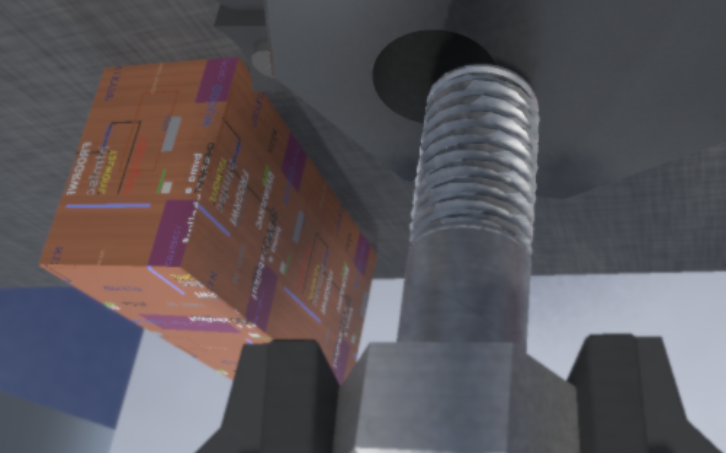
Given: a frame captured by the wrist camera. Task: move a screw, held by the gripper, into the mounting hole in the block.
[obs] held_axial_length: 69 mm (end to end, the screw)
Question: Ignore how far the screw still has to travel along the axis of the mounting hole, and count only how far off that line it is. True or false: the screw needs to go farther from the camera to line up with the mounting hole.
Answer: False
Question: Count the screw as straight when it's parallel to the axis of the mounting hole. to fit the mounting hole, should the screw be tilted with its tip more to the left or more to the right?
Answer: left
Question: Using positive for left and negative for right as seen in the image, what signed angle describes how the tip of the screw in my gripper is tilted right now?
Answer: -3.7°
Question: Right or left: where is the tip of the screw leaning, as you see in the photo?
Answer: right
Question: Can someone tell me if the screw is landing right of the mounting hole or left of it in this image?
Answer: It's landing right of it.
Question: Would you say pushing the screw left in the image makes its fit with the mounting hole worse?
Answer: No
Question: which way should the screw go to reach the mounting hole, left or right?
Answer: left
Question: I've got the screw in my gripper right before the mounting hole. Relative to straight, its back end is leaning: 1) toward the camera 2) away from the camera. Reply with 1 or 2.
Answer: 1
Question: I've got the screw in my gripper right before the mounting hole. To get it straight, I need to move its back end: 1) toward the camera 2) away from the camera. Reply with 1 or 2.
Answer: 2
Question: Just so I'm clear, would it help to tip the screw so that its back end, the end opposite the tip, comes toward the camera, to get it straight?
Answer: No
